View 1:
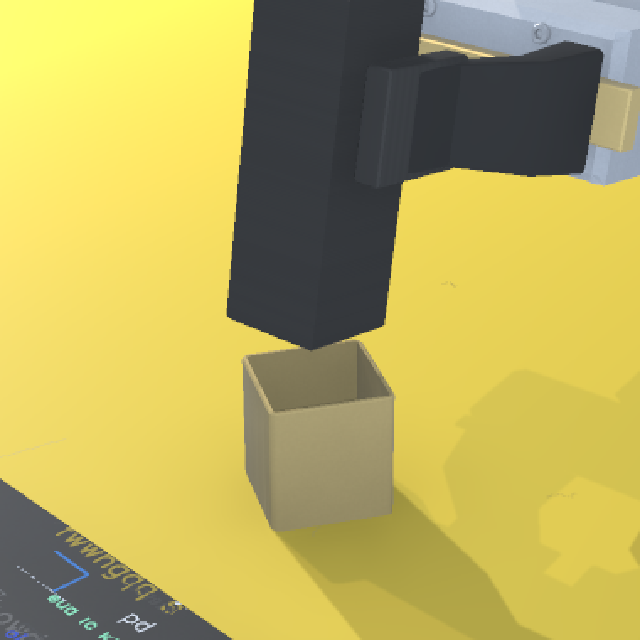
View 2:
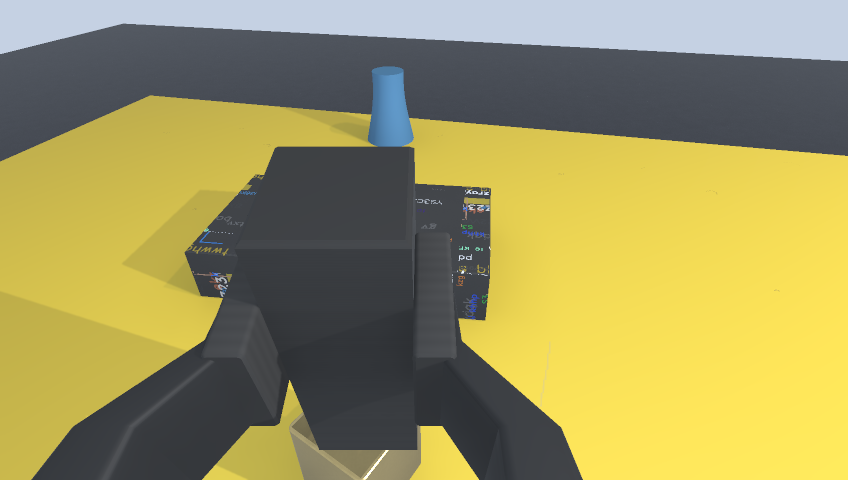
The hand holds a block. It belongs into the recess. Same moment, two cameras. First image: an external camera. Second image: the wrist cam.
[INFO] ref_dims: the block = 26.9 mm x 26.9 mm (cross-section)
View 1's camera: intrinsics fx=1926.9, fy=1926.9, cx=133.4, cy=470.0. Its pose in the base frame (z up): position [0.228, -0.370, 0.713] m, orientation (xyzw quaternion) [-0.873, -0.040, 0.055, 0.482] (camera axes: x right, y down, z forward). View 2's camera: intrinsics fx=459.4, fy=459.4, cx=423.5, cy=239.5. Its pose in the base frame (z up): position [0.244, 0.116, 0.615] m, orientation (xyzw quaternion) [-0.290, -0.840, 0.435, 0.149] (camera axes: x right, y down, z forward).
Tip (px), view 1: (305, 324)
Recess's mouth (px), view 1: (316, 375)
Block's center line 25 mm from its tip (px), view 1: (315, 224)
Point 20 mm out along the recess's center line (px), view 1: (316, 300)
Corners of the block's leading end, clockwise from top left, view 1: (231, 319), (299, 298), (378, 328), (311, 351)
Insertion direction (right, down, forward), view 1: [0.06, 0.85, 0.53]
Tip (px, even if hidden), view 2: (372, 404)
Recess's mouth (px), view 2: (355, 416)
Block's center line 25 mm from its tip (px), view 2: (364, 360)
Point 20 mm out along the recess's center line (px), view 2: (349, 375)
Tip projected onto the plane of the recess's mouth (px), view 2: (374, 425)
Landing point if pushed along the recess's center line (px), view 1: (305, 362)
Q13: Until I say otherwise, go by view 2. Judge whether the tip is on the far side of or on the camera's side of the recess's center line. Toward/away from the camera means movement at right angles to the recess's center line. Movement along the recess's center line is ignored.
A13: Camera's side
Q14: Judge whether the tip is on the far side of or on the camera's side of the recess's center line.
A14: Camera's side
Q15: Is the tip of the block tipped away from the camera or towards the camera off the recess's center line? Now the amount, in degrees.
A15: 9.6° away
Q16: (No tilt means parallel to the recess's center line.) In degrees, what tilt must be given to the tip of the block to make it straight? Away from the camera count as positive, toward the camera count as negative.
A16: -9.6°
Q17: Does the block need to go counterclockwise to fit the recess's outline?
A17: No
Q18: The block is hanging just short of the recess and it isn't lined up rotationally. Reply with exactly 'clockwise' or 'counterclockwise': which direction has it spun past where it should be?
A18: counterclockwise
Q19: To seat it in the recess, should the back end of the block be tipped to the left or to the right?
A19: right
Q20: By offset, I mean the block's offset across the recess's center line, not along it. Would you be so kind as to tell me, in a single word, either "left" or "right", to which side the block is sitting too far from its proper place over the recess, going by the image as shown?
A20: right
